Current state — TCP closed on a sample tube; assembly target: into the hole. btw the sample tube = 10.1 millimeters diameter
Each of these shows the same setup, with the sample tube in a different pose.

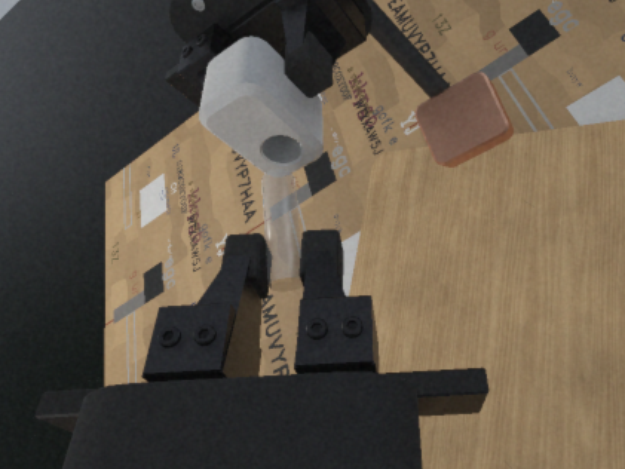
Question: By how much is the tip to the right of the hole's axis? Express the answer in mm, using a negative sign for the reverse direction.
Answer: -0.7
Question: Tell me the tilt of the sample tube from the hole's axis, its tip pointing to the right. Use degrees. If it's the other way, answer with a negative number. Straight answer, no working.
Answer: -5.7
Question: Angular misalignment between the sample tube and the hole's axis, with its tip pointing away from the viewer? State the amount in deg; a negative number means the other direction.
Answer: -8.0
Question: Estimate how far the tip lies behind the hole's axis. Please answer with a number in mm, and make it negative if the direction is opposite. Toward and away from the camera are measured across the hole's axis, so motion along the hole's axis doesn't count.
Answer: 1.5
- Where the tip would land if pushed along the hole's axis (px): (279,154)
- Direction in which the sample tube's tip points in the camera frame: [-0.17, -0.89, 0.42]
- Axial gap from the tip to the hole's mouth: 10.1 mm

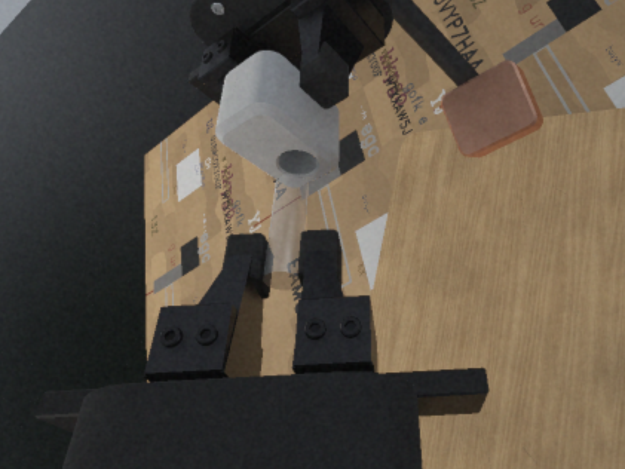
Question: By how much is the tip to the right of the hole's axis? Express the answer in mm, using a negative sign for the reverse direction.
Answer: -1.2
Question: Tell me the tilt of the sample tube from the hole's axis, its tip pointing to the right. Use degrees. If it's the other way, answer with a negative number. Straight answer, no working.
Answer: 1.5
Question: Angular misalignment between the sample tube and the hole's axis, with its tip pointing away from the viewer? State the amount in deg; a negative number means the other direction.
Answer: 4.0
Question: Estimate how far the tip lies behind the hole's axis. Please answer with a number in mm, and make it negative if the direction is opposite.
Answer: 1.5
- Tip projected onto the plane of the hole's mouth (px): (293,167)
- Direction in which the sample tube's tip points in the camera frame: [-0.04, -0.82, 0.57]
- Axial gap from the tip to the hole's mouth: 6.7 mm
